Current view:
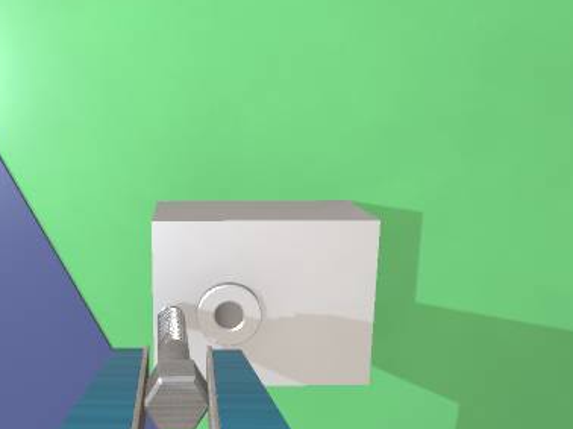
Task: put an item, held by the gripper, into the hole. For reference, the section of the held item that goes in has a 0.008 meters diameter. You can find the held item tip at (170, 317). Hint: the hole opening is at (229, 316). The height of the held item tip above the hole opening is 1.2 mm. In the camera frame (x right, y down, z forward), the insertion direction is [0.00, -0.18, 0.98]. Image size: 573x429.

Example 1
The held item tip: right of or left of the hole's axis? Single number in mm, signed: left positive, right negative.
16.7

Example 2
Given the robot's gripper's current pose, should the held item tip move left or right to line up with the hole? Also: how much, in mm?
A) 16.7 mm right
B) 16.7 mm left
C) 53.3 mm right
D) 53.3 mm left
A

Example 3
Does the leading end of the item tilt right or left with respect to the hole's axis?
Left

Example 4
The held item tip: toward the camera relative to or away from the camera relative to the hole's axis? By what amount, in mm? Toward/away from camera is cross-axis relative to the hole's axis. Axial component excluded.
Toward, 1.4 mm

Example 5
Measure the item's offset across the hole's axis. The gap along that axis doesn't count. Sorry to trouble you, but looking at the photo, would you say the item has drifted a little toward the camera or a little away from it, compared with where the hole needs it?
toward
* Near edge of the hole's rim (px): (228, 302)
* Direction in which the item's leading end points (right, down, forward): [-0.05, -0.19, 0.98]
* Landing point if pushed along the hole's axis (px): (171, 315)
